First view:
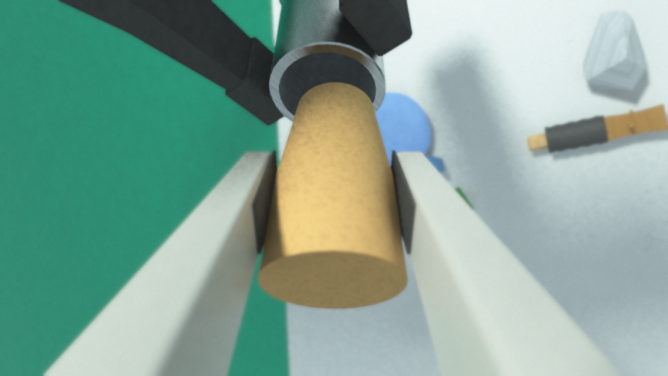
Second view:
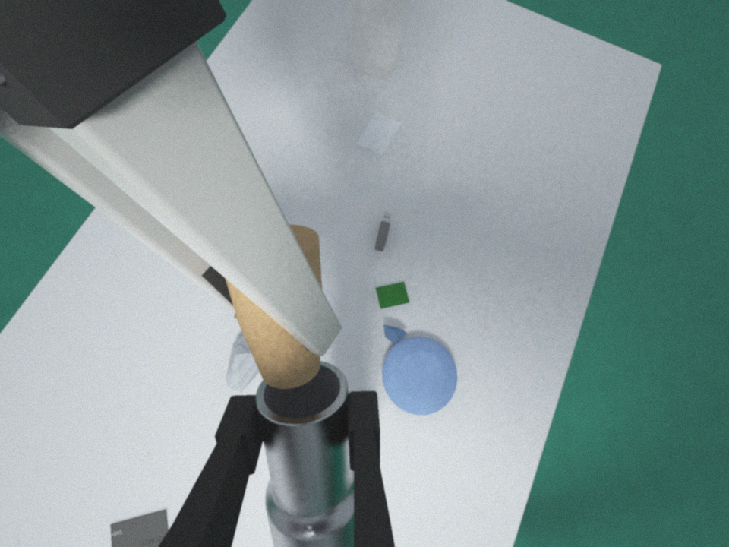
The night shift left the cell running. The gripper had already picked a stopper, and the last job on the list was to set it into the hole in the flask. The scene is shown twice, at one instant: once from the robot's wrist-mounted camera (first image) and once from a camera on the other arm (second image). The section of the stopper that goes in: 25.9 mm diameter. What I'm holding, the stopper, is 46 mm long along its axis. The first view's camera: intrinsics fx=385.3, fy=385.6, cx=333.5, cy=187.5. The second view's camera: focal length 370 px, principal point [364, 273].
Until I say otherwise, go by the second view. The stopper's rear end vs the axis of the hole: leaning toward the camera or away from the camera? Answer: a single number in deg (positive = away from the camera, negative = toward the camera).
-1
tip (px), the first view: [335, 113]
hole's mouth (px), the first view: [327, 93]
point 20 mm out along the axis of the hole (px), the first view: [325, 150]
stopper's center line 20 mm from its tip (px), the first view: [334, 175]
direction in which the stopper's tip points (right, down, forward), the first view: [0.01, -0.81, 0.59]
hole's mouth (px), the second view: [302, 388]
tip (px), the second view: [290, 367]
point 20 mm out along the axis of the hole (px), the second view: [296, 341]
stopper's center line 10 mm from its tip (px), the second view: [286, 343]
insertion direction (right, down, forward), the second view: [0.01, 0.90, 0.44]
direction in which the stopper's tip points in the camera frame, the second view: [0.04, 0.88, 0.47]
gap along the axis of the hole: 9.5 mm
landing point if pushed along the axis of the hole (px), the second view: [293, 388]
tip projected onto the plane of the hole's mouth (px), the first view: [335, 87]

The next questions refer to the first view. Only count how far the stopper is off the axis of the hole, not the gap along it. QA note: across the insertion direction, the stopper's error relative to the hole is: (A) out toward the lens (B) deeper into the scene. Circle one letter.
A

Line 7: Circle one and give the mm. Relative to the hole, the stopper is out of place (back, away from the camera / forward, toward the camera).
Forward, toward the camera, 2.0 mm
